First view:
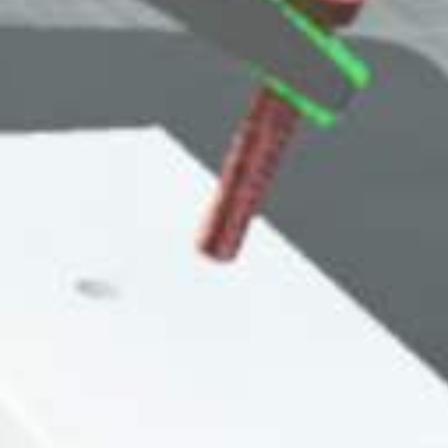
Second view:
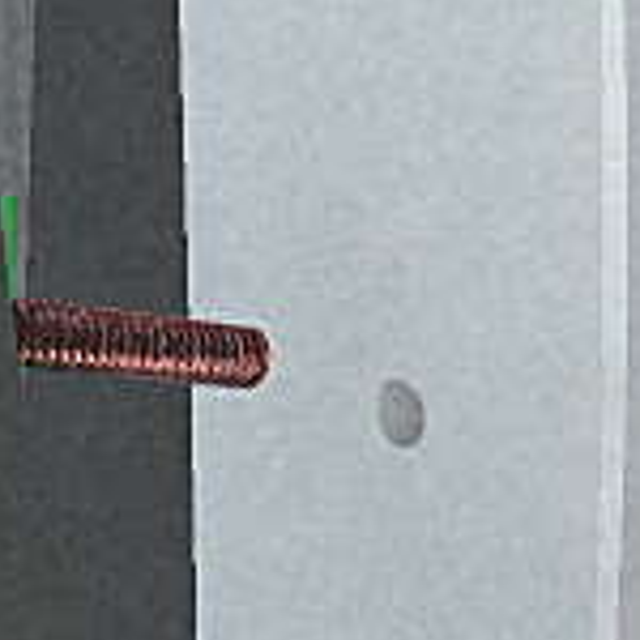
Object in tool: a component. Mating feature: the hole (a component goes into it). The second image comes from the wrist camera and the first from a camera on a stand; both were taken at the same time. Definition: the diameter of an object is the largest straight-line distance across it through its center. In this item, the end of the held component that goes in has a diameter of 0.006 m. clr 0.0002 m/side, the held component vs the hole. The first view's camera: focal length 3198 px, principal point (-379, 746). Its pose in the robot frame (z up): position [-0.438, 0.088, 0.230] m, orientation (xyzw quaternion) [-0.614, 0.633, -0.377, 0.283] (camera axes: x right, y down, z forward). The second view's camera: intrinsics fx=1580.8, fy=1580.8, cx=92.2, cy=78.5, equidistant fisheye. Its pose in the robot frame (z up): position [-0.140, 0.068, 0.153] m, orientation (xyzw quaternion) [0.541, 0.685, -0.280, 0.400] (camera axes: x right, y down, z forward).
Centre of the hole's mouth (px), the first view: (99, 289)
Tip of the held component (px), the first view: (215, 250)
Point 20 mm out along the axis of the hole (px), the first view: (129, 141)
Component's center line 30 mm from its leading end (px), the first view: (299, 51)
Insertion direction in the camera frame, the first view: [-0.10, 0.82, 0.56]
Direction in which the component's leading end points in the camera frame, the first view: [-0.20, 0.67, 0.71]
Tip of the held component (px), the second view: (252, 358)
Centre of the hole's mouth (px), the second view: (400, 414)
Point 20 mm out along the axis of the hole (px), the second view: (218, 456)
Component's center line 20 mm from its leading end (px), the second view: (66, 337)
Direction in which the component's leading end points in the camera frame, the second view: [0.85, 0.19, 0.50]
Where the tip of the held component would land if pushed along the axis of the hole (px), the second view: (308, 348)
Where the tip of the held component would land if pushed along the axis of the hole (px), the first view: (204, 298)

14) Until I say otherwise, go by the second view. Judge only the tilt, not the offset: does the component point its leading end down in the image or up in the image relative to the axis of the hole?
Down

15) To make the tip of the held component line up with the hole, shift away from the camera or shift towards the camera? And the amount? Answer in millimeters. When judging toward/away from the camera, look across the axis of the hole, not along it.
Towards, 11 mm

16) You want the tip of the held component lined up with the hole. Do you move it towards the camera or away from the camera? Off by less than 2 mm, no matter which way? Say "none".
Towards

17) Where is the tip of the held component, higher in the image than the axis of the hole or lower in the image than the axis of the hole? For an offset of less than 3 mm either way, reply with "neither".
Higher

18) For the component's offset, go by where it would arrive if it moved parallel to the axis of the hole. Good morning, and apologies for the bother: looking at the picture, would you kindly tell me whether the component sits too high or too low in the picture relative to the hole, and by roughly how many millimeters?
Too high, by 8 mm

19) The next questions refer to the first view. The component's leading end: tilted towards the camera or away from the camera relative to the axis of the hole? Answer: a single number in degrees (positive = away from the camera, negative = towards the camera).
11

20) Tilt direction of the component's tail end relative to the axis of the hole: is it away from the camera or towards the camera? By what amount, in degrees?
Towards, 11 degrees

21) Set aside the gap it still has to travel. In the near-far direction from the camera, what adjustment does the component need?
Move it nearer the camera.

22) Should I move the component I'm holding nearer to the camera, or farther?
I should move it nearer.
